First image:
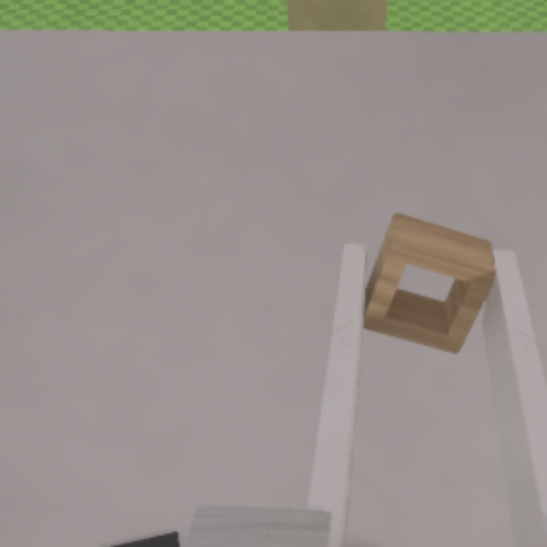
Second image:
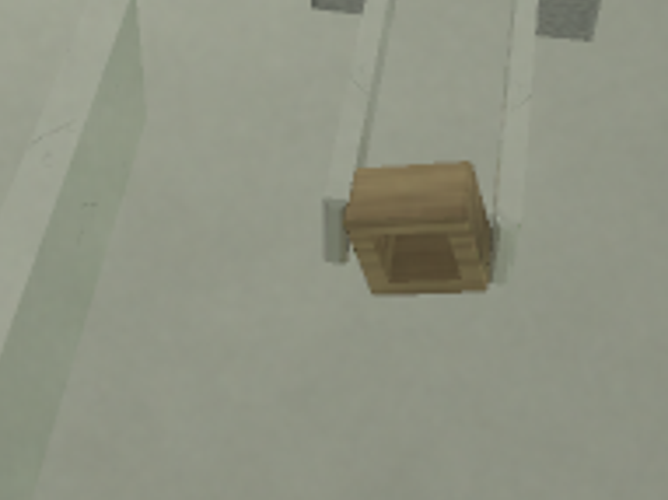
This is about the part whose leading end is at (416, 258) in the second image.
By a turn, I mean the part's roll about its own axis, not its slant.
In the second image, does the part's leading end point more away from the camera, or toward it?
toward
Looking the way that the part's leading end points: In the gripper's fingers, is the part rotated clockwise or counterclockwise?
clockwise
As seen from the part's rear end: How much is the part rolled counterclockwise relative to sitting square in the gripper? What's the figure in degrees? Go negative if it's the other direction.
-16
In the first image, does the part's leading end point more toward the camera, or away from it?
away
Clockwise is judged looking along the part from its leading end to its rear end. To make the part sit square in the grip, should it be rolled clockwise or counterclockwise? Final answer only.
clockwise
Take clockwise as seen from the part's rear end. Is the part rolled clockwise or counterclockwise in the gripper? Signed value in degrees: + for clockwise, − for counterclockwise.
16
